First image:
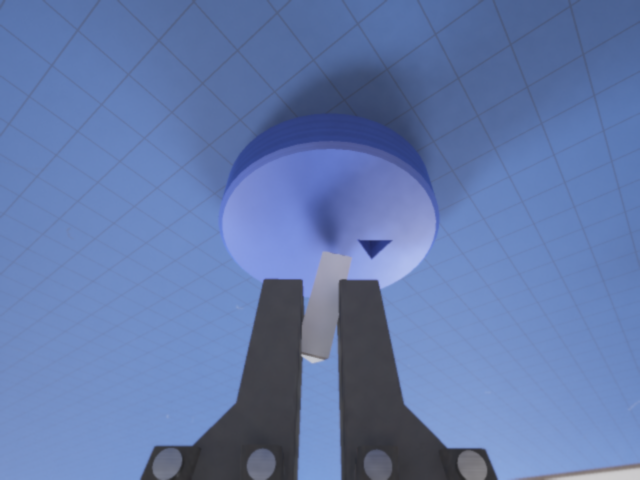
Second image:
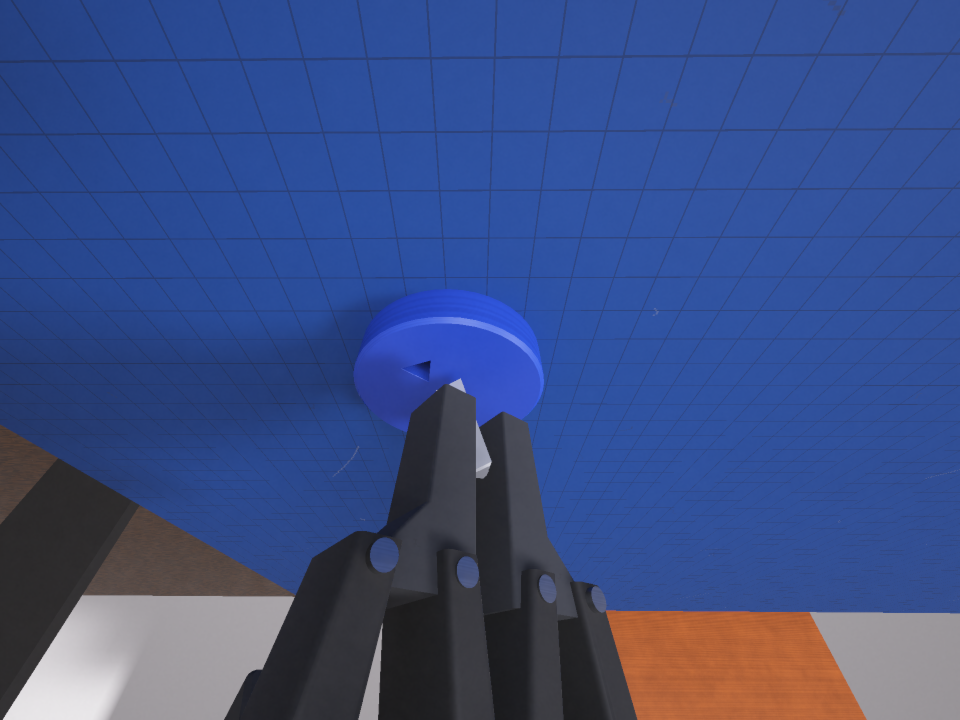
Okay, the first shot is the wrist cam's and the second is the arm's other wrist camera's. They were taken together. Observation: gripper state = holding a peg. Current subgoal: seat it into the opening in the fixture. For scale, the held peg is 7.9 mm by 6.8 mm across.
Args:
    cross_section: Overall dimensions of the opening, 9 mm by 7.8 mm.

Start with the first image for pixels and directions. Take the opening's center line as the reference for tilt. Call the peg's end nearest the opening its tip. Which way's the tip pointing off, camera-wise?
Toward the camera.

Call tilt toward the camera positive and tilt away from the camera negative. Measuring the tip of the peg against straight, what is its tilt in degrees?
+9°

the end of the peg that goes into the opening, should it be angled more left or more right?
left

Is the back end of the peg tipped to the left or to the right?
left

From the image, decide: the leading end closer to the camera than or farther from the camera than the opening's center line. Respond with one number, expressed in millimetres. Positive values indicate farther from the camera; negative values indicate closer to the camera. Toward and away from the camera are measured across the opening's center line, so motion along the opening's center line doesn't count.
0.5
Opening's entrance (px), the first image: (373, 246)
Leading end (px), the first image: (337, 257)
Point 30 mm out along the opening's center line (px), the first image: (386, 351)
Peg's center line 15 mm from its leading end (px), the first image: (324, 308)
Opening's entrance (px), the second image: (420, 370)
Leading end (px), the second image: (451, 387)
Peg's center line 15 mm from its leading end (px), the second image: (465, 430)
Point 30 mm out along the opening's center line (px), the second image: (406, 469)
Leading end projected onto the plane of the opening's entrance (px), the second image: (451, 381)
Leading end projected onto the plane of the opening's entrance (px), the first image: (337, 250)
